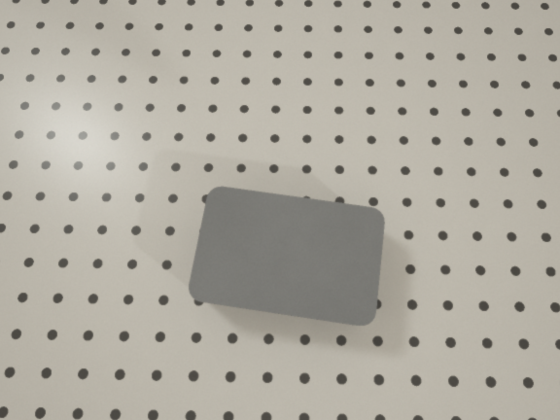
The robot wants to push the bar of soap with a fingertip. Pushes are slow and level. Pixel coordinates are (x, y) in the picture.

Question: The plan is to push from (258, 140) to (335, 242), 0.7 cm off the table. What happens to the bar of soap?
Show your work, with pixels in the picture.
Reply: In the picture, it goes mostly down.
The center of mass is at (288, 257).
The push's line passes right of the center of mass.
Pushing down, right of the center of mass, turns it clockwise.
Answer: It slides, and turns clockwise by about 25° (seen from above).
